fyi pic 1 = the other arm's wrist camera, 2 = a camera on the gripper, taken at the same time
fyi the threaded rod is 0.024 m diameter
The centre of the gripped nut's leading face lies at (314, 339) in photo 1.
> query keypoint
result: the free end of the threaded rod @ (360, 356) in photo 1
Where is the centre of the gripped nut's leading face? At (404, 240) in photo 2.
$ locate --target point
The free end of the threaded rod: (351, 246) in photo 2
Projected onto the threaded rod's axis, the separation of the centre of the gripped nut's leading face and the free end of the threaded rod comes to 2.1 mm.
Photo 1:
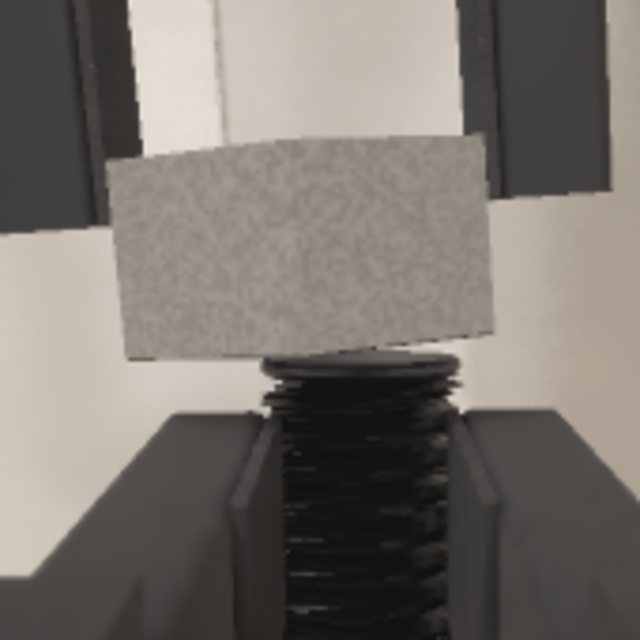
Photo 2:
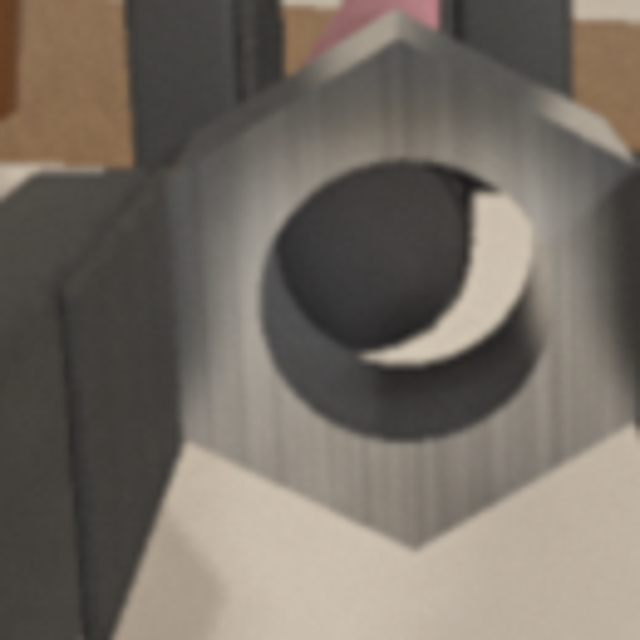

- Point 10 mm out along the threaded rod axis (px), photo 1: (359, 268)
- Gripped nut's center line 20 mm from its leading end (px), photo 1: (300, 159)
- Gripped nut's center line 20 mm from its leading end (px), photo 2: (406, 302)
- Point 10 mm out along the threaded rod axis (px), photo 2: (343, 278)
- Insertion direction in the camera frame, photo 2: [0.03, -0.23, 0.97]
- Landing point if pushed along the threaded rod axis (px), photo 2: (405, 233)
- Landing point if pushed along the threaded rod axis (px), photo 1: (314, 358)

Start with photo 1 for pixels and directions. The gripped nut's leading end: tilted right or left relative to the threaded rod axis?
Right

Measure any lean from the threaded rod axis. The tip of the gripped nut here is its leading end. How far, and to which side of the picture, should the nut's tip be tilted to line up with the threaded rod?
3° to the left

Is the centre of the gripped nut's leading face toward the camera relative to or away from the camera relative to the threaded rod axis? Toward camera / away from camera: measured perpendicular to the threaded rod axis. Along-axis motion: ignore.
Toward

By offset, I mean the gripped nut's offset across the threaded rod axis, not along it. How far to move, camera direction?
1.1 mm away from the camera.
